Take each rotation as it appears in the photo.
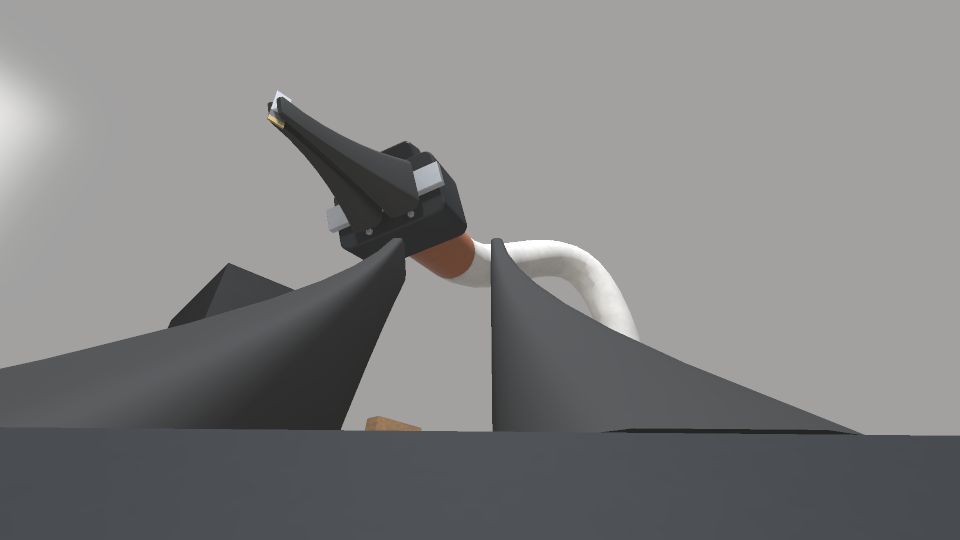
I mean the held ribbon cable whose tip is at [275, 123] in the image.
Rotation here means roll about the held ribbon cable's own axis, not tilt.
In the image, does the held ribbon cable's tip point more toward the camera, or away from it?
toward
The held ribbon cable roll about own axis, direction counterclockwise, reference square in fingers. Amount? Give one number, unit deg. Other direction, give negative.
22
